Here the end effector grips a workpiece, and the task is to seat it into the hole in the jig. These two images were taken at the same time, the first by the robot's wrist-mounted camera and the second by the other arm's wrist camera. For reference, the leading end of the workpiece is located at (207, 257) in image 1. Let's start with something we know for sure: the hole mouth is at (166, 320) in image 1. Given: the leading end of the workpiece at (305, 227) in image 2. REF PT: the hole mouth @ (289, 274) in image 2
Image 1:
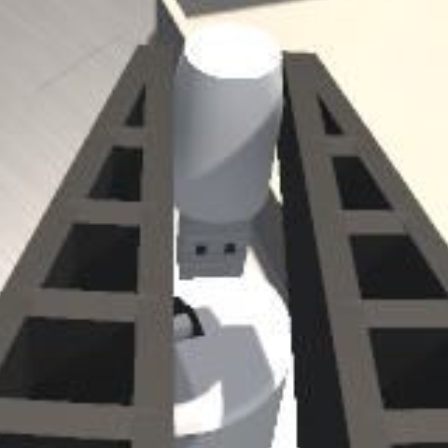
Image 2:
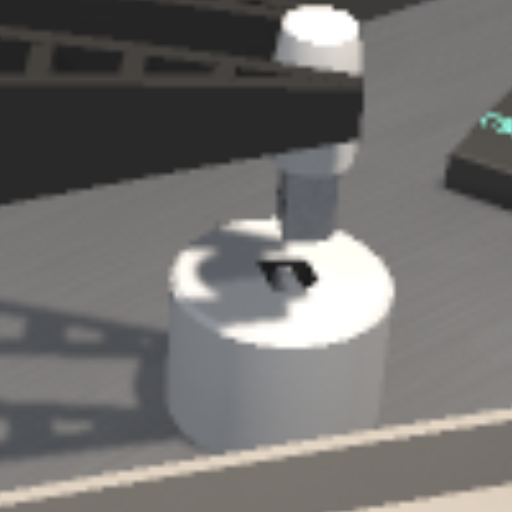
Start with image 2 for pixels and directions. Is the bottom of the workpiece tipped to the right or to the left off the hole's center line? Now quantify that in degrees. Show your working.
Bottom at (305, 227)
30 mm back along its center line: (319, 42)
If it were straight, that would be at (320, 39)
The difference has a component of 0.7 px to the left
At about 7.62 px/mm, that's 0.7 / 7.62 = 0.1 mm
Its tail end leans asin(0.1 / 30) = 0° that way
Final answer: 0°

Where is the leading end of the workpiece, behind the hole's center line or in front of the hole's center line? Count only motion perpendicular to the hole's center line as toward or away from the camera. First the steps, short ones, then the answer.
Image 2: bottom at (305, 227), hole at (289, 274)
Image 1: bottom at (207, 257), hole at (166, 320)
Let g be the gap along the axis, d the offset away from image 2's camera, and s the offset to the right in image 2
s ≈ 1.7 mm
In image 2 it looks 6.7 mm out along the axis: 0.83 g + 0.56 d = 6.7
In image 1 it looks 4.7 mm across the axis (right is positive): -1.0 d + 0.02 s = 4.7
Solving: g = 11.2 mm, d = -4.7 mm
Final answer: In front

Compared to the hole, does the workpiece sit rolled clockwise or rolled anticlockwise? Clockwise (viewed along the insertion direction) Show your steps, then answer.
Across its bottom, its midline runs from (279, 228) to (330, 227)
Matched to the hole, that would run from (280, 231) to (329, 224)
So it's rolled about 11° clockwise
Final answer: Clockwise
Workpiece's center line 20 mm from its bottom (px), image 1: (222, 140)
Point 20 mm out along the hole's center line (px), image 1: (172, 217)
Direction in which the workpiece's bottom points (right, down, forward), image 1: [-0.05, 0.81, 0.58]
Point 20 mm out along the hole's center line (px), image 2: (298, 157)
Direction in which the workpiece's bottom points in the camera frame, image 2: [-0.03, 0.67, 0.74]
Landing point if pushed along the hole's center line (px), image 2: (299, 292)
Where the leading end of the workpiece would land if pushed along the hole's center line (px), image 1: (202, 313)
